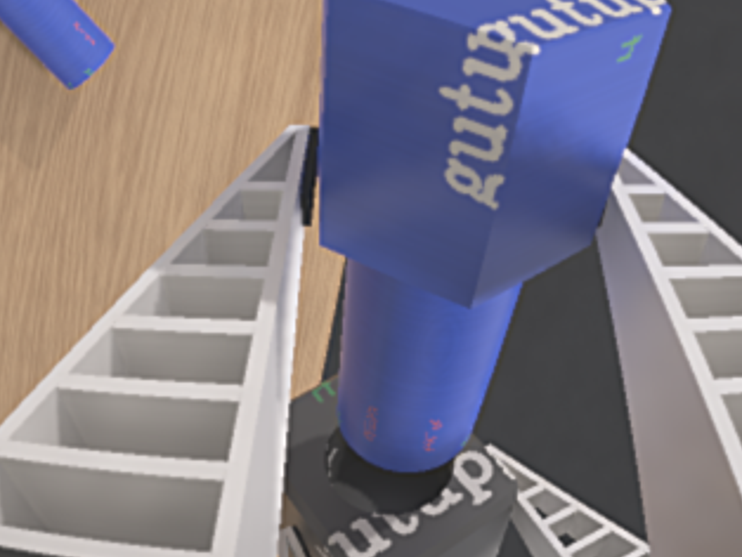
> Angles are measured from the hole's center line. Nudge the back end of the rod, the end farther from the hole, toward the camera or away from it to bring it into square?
Away from it

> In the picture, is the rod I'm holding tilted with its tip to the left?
Yes

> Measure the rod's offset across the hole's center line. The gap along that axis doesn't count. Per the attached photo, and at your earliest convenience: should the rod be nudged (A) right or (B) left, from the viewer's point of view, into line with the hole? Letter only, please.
B
